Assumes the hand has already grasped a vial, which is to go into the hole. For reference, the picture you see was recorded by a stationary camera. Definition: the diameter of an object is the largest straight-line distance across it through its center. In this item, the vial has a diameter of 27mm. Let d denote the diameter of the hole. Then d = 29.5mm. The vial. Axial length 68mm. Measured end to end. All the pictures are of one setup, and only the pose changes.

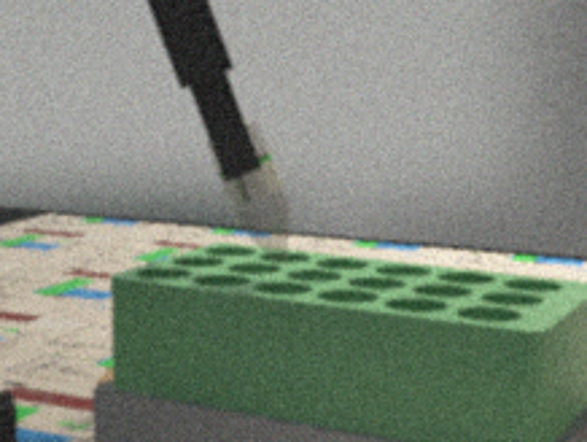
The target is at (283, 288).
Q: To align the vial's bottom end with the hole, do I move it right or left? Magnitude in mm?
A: 1.2 mm right

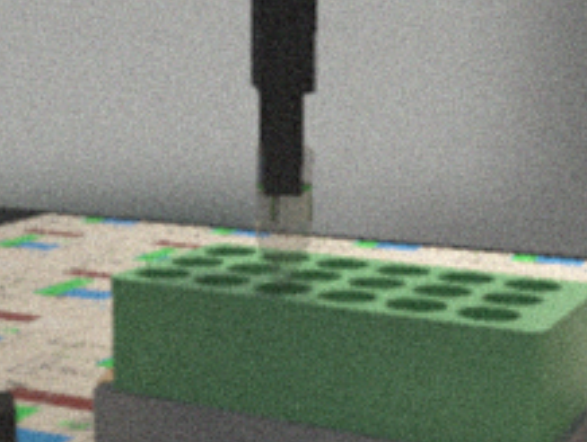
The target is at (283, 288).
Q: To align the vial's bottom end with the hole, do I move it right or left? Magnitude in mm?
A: 0.0 mm

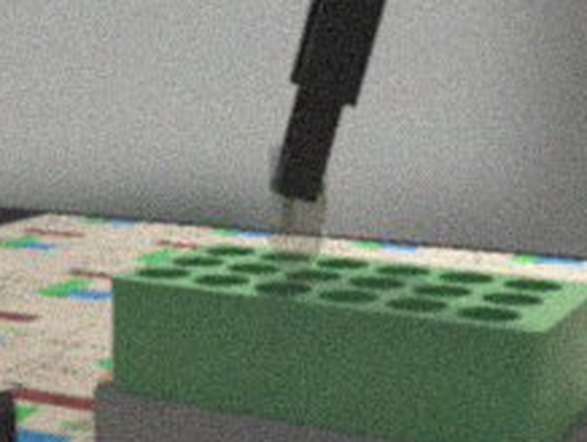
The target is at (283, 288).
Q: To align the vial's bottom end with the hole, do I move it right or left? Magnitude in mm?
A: 5.6 mm left

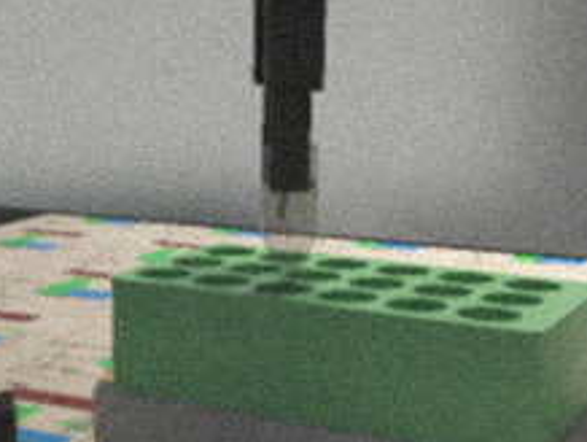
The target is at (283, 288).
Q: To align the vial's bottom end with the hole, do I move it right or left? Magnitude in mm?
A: 2.5 mm left

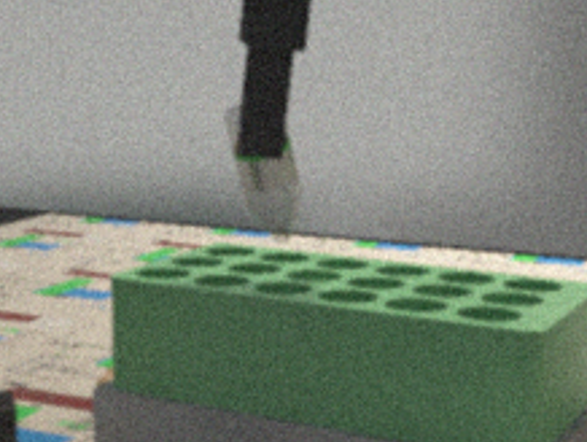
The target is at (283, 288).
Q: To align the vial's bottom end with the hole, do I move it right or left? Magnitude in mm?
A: 0.3 mm right

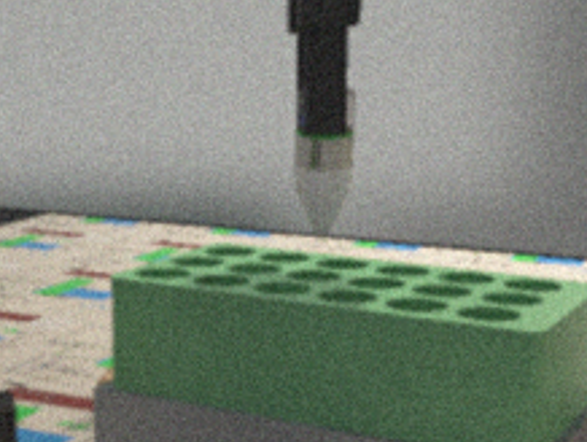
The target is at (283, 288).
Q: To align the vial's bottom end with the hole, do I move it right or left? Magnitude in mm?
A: 18.0 mm left

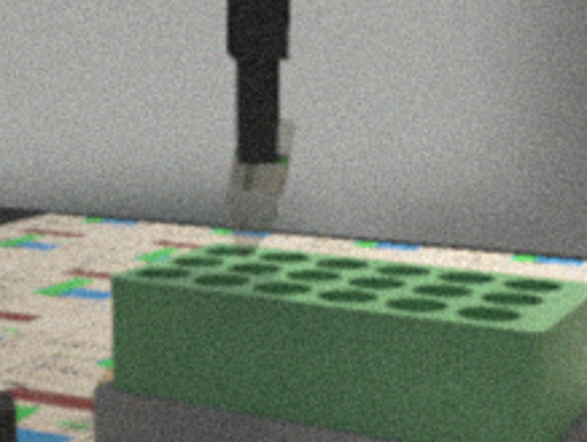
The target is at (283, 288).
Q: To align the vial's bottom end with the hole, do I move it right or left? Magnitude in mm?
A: 19.4 mm right

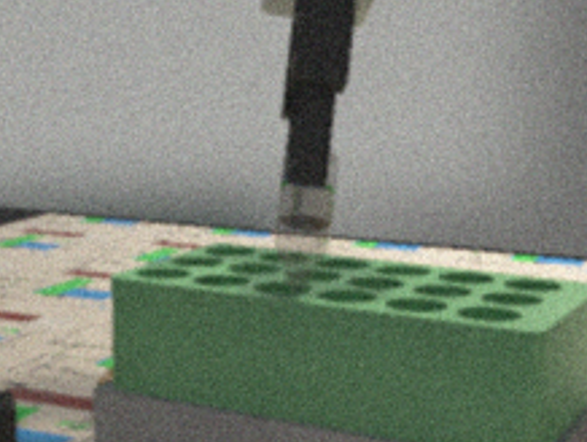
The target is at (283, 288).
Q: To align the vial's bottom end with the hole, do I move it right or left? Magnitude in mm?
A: 6.5 mm left
